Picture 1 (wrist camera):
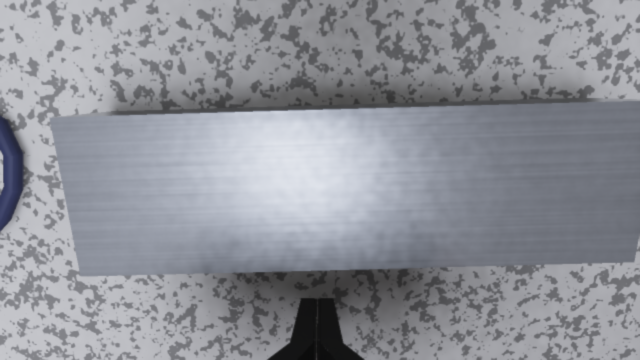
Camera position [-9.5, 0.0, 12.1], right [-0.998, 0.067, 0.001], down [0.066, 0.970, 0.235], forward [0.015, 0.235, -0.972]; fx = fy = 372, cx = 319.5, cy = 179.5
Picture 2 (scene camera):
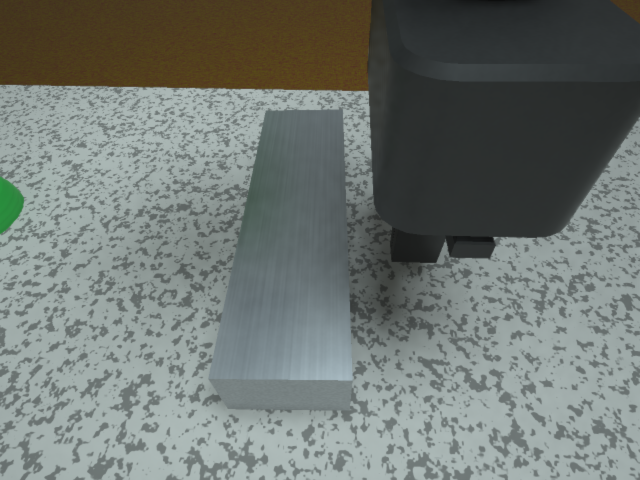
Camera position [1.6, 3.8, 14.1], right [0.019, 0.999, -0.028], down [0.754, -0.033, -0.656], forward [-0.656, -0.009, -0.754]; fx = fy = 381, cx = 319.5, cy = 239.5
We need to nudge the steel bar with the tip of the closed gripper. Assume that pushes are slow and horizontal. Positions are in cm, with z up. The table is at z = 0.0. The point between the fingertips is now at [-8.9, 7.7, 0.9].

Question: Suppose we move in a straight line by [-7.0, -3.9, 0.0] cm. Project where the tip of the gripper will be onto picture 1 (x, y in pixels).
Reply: [531, 201]

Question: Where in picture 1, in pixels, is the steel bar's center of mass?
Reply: [351, 180]

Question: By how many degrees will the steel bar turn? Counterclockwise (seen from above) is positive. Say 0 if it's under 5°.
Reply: 14
